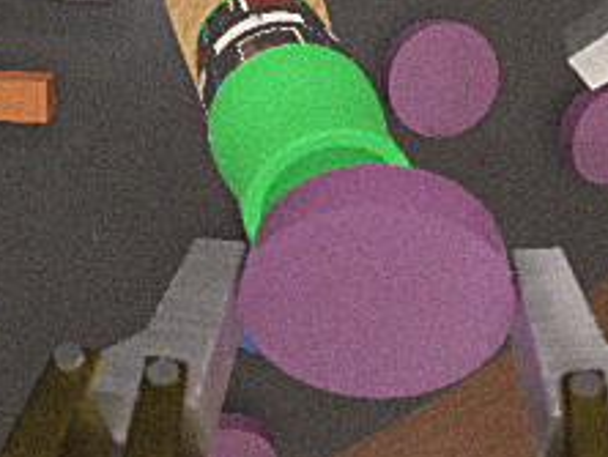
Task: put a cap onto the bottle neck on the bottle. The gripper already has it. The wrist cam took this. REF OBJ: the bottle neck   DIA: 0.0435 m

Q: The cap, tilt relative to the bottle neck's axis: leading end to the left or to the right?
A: right

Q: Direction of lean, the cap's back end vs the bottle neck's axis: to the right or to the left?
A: left

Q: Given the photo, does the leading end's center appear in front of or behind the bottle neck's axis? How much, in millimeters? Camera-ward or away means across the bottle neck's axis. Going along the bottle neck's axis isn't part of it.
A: 9 mm in front

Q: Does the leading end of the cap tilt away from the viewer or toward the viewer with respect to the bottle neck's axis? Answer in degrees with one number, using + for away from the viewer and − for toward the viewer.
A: +7.5

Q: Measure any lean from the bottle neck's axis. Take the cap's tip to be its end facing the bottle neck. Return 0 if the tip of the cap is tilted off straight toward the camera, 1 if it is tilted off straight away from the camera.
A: 1
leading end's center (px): (377, 268)
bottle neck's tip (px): (332, 208)
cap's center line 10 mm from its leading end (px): (376, 303)
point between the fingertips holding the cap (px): (377, 277)
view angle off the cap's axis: 41.0 degrees
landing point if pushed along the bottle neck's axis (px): (331, 177)
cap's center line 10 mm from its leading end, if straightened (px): (395, 302)
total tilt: 19.9 degrees
